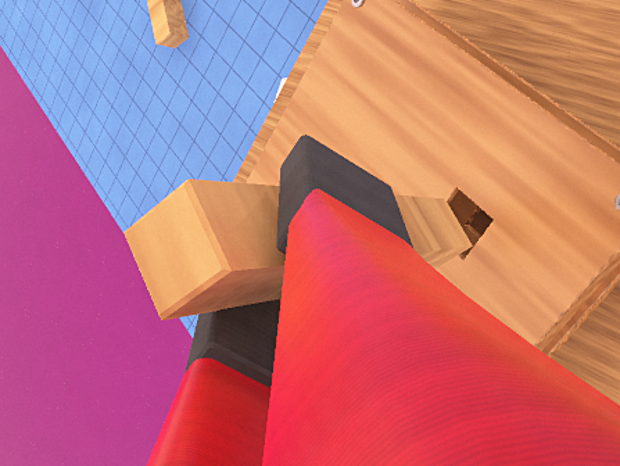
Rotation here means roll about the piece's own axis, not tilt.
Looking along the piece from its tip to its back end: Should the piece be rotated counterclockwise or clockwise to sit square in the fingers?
clockwise
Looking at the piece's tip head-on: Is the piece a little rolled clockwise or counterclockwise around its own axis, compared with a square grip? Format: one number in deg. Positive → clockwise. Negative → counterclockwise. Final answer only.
-19.5
